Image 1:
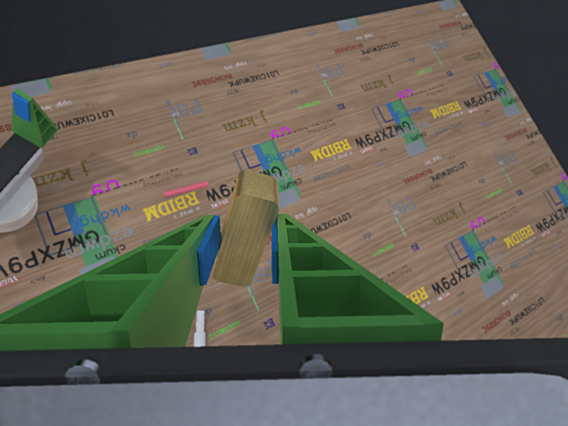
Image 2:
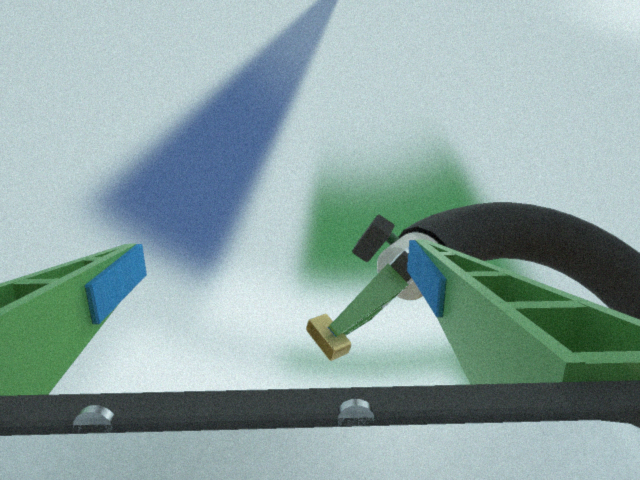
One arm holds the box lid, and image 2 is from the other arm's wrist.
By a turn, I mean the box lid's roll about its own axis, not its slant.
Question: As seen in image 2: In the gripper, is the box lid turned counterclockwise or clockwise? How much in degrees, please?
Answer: counterclockwise, 18°
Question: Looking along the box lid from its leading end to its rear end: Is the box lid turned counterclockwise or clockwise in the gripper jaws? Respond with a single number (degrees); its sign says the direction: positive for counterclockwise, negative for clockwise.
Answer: 18
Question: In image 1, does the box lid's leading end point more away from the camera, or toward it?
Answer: away
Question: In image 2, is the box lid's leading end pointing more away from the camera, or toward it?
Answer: toward
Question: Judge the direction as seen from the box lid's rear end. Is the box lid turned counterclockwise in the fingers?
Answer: no
